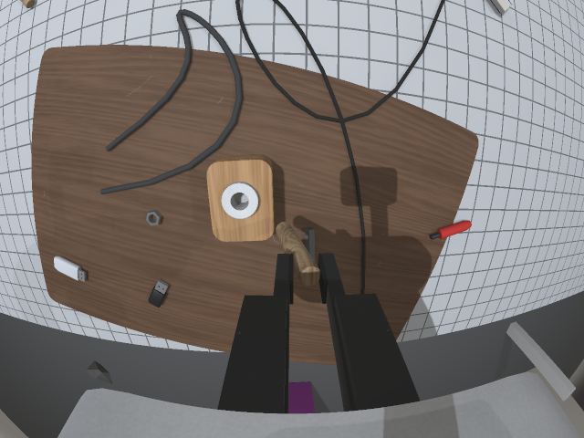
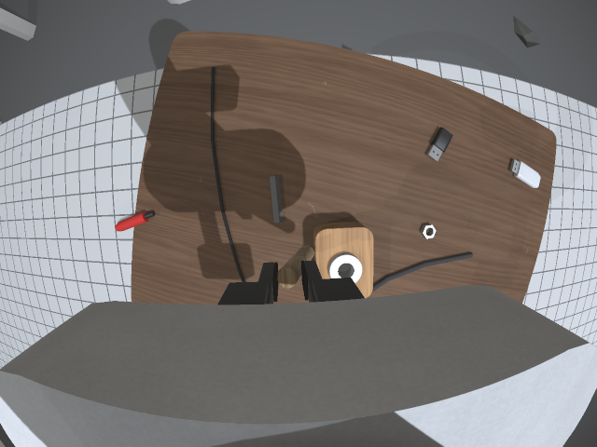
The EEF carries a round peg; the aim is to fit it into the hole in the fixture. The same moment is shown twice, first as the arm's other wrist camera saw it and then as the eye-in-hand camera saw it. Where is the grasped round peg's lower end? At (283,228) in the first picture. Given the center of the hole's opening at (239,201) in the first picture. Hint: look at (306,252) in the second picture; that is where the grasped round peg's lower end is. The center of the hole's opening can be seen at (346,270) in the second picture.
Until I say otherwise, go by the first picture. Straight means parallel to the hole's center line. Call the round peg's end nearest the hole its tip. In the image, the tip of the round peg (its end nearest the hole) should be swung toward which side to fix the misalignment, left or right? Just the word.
right
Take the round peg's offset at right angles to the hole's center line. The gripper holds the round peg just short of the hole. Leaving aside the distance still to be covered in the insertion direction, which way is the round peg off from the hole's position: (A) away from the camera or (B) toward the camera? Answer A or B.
A
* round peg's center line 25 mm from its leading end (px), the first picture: (292,243)
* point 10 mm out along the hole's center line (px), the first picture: (237,205)
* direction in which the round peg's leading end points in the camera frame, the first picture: [-0.24, -0.35, 0.90]
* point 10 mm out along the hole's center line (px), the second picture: (347,274)
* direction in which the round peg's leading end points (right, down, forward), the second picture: [0.20, -0.12, 0.97]
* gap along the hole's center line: 8.7 mm
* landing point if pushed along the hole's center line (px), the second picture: (306,250)
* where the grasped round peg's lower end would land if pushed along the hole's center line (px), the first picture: (283,224)
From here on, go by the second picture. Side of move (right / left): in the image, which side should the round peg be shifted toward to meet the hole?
Right
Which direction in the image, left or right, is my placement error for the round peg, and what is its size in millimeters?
Left, 26.1 mm
